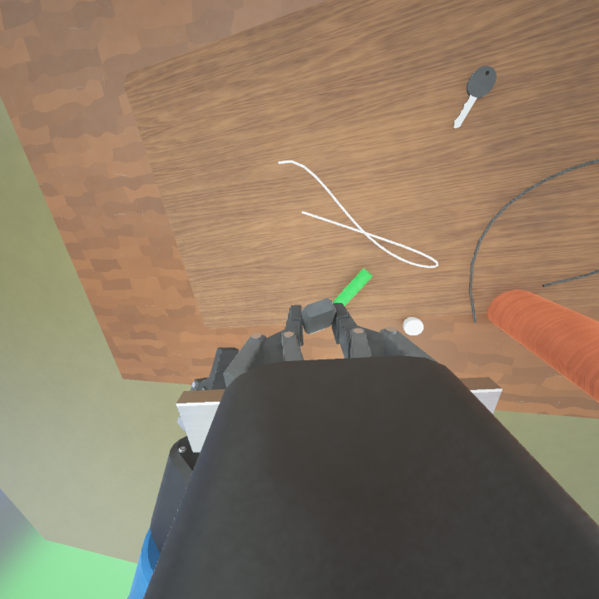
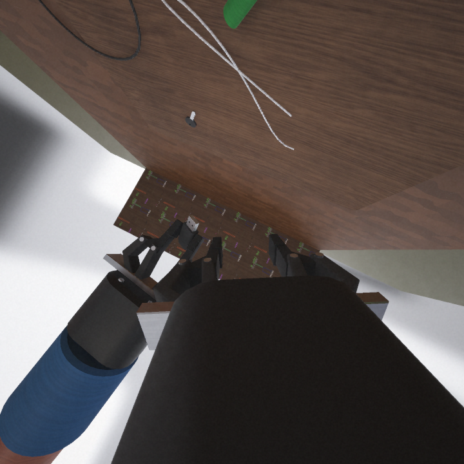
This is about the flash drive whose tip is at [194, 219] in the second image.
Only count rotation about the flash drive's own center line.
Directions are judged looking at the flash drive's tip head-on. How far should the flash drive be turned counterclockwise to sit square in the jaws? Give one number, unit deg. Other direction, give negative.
+17
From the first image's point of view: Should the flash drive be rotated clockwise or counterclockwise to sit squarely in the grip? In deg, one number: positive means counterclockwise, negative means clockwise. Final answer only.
-17
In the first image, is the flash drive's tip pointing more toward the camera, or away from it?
Away
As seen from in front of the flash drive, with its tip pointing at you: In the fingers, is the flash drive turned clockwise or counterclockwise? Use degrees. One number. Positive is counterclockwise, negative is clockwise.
-17
